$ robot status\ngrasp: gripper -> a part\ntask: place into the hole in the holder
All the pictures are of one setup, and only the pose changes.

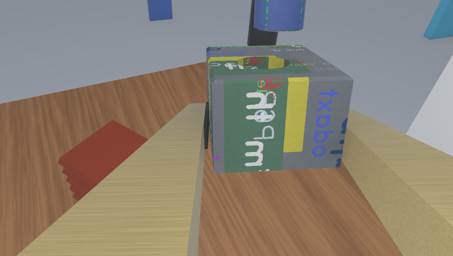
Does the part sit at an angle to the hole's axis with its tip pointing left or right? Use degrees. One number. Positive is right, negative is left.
-1.0
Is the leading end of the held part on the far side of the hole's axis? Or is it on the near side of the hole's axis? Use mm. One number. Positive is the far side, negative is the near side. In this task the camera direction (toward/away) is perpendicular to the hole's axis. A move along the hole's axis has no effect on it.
2.9
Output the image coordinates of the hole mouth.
(263, 62)
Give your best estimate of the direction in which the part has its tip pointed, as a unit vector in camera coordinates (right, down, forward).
[-0.01, 0.91, 0.40]
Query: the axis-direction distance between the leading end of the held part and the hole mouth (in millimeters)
9.3 mm

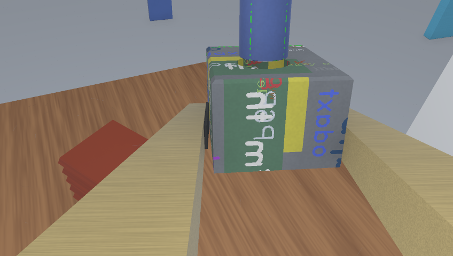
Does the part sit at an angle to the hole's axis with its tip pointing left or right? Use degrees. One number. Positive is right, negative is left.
0.0
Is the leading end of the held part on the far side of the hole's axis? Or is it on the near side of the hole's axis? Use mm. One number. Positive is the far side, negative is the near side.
0.0
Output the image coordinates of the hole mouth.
(263, 62)
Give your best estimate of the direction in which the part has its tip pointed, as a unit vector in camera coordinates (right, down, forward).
[0.00, 0.91, 0.41]
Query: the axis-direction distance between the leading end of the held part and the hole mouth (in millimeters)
1.7 mm

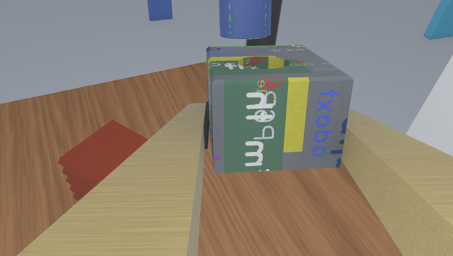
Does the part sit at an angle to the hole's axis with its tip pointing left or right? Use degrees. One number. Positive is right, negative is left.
1.2
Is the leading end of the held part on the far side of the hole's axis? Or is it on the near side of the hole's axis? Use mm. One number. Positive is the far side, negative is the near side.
-1.6
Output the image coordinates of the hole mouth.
(263, 62)
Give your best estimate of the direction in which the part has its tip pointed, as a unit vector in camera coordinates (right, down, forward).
[0.02, 0.92, 0.39]
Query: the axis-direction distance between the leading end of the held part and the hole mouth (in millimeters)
7.8 mm

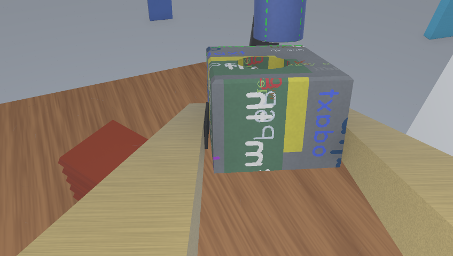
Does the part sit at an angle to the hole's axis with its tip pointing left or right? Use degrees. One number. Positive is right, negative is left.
-0.1
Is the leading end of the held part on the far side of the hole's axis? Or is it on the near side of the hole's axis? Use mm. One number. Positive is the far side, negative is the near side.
1.5
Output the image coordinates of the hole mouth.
(263, 62)
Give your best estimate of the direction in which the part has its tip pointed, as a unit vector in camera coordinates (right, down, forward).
[0.00, 0.90, 0.43]
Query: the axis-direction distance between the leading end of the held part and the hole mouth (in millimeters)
6.7 mm

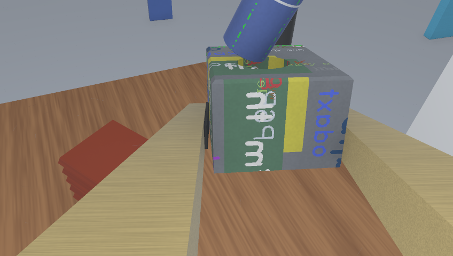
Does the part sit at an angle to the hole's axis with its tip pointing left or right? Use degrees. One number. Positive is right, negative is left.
-26.9
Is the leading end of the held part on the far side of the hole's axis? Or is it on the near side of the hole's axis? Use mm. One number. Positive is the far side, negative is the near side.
1.5
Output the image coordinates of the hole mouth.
(263, 62)
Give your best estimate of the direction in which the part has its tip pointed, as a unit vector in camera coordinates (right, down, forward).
[-0.43, 0.66, 0.62]
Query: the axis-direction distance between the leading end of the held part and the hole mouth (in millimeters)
4.0 mm

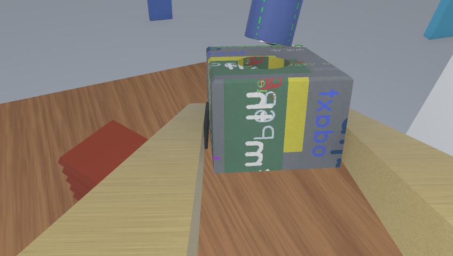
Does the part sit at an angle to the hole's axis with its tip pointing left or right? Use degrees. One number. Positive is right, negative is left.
-11.1
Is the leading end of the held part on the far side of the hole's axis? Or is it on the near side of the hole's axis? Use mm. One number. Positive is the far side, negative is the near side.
3.1
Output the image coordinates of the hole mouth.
(263, 62)
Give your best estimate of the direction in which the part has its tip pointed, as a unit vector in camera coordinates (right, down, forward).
[-0.20, 0.93, 0.30]
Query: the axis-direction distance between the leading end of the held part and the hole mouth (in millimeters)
5.4 mm

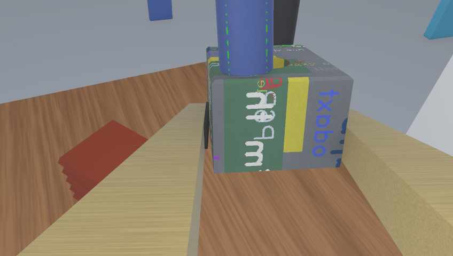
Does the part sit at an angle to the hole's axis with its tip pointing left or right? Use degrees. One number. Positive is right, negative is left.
2.6
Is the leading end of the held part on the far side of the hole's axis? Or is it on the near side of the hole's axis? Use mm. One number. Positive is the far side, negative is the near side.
-11.1
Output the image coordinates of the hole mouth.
(263, 62)
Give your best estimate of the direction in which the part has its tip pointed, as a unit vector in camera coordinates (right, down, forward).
[0.05, 0.91, 0.40]
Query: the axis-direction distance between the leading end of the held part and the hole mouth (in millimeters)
0.4 mm

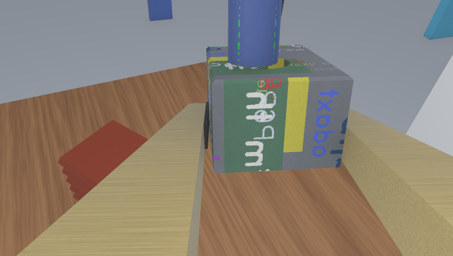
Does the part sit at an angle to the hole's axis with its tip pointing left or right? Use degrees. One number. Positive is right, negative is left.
-0.4
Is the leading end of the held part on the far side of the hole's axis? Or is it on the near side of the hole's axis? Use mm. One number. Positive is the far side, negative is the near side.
-4.0
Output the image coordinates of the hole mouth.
(263, 62)
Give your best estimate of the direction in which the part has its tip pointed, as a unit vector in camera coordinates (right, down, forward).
[0.00, 0.92, 0.40]
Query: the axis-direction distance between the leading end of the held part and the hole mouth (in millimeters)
1.0 mm
